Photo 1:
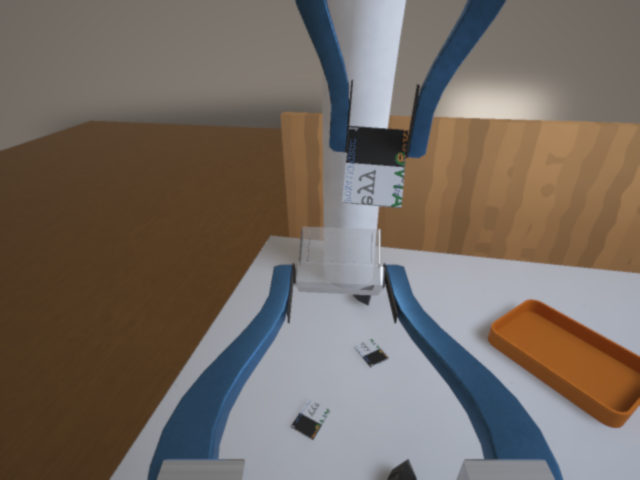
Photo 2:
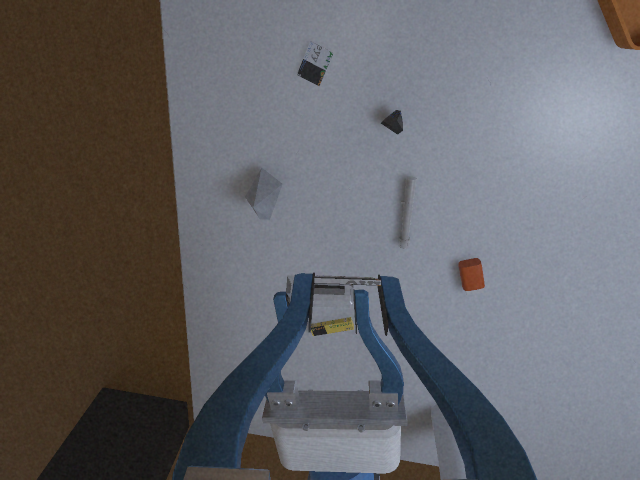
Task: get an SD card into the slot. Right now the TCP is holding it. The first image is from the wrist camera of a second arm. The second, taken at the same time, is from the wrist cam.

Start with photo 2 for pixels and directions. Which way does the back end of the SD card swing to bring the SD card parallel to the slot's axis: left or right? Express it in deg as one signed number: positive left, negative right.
2
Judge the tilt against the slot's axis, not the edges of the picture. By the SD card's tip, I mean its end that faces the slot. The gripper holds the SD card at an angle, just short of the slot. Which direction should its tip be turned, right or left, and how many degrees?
Right, 2 degrees
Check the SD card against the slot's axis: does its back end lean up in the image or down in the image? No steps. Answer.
Down
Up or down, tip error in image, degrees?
Up 18°
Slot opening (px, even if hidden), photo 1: [340, 232]
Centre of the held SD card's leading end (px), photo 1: [371, 205]
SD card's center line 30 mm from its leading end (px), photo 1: [378, 133]
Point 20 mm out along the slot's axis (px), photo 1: [342, 187]
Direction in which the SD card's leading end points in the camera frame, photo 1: [-0.10, 0.99, -0.04]
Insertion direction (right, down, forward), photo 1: [-0.06, 0.94, -0.34]
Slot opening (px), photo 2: [318, 285]
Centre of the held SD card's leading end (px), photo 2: [343, 278]
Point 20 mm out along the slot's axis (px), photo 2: [315, 273]
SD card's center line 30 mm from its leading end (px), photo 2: [347, 281]
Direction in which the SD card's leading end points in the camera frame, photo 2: [0.02, 0.07, 1.00]
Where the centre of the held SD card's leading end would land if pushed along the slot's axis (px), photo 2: [343, 285]
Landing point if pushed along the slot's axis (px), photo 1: [371, 233]
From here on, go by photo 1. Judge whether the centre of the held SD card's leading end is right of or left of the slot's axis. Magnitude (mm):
Right, 12.0 mm
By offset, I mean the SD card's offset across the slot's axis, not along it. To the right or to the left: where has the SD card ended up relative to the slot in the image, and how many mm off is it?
To the right, 12.0 mm
